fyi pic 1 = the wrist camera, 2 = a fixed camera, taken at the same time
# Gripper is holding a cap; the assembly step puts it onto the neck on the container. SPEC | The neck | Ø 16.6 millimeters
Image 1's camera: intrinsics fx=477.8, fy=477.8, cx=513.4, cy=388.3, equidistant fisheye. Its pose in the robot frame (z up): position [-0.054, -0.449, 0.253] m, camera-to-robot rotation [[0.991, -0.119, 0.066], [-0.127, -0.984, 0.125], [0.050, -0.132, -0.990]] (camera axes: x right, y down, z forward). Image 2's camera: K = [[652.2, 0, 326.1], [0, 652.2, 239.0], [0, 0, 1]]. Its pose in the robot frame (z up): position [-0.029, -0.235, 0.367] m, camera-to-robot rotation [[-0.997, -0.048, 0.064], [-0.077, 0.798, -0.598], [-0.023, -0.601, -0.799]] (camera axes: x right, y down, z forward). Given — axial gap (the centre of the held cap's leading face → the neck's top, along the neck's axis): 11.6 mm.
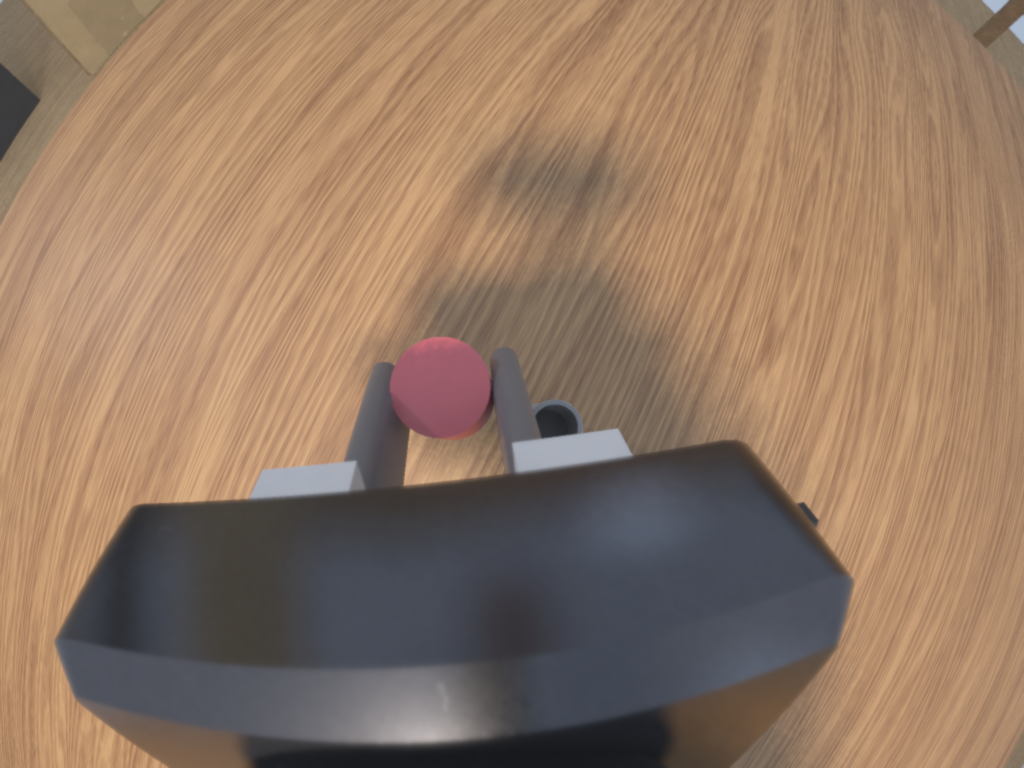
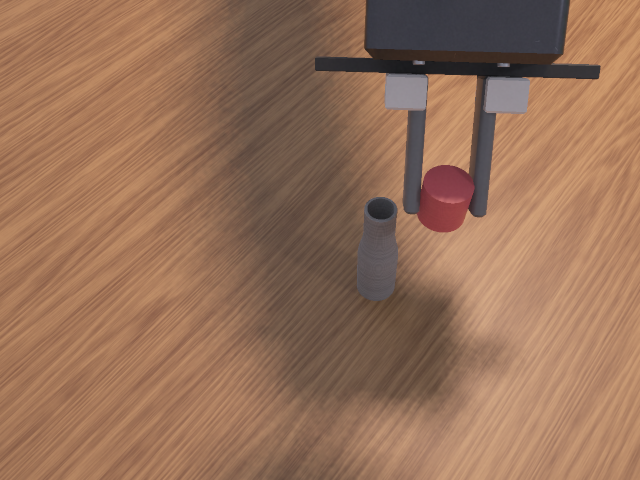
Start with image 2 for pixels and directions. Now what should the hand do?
Tilt the cap's back end 3 degrees left, pivoting on its leading end. Move the cap 28.8 mm left and 8.2 mm to the far side. Then guide it straight on.
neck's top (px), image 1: (555, 427)
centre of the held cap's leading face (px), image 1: (452, 397)
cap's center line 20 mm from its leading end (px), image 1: (440, 387)
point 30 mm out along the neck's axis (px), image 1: (573, 420)
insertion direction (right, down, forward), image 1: [-0.05, 0.13, 0.99]
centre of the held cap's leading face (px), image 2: (440, 213)
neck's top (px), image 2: (380, 208)
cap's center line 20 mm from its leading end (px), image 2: (448, 185)
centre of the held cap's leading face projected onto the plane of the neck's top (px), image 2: (437, 228)
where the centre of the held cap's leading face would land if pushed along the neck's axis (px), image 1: (455, 401)
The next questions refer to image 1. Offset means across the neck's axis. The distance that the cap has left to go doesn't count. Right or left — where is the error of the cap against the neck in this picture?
Left
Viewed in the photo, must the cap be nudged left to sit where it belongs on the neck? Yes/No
No
